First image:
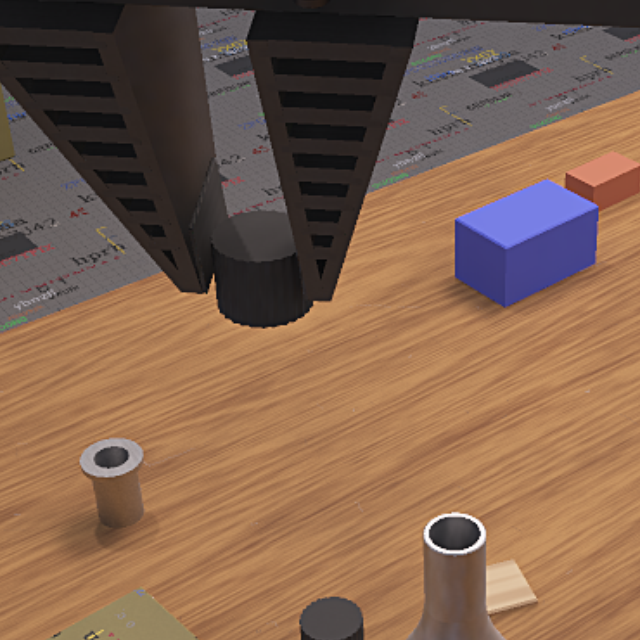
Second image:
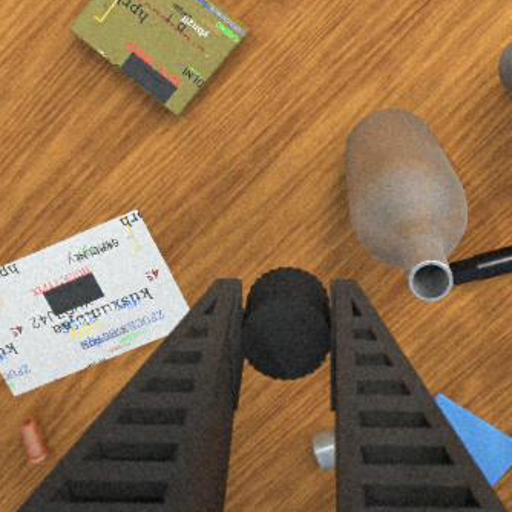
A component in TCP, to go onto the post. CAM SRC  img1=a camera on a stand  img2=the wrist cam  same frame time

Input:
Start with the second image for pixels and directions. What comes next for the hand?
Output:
Shift the component 31 mm to the right and 17 mm away from the viewer. Then guide it straight on.
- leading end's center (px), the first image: [265, 300]
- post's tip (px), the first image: [454, 533]
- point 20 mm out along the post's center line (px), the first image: [454, 440]
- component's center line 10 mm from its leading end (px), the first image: [261, 248]
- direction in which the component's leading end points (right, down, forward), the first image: [-0.02, 0.79, 0.61]
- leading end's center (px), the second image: [287, 304]
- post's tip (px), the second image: [430, 281]
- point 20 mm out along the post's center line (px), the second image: [443, 323]
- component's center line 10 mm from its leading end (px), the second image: [286, 332]
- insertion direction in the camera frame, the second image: [0.02, -0.23, 0.97]
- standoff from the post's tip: 36 mm
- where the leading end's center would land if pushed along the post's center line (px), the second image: [295, 231]
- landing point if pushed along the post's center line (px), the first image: [282, 472]
